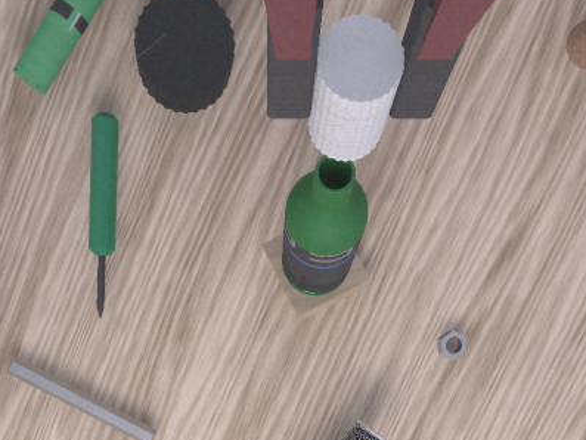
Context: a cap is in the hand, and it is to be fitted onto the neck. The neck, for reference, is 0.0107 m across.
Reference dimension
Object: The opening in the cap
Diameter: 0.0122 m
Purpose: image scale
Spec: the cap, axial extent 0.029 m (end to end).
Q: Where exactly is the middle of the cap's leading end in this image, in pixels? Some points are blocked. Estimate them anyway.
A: (345, 124)
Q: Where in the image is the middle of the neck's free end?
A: (335, 172)
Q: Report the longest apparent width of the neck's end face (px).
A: 41
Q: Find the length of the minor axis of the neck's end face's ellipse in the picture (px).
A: 41
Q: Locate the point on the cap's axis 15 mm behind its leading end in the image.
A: (352, 92)
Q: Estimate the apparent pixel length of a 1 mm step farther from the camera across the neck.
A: 3.8
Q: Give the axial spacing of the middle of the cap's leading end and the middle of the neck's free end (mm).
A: 29.7
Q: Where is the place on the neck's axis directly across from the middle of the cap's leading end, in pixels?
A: (346, 122)
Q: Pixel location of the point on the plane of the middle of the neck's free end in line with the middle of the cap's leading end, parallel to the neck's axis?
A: (334, 174)
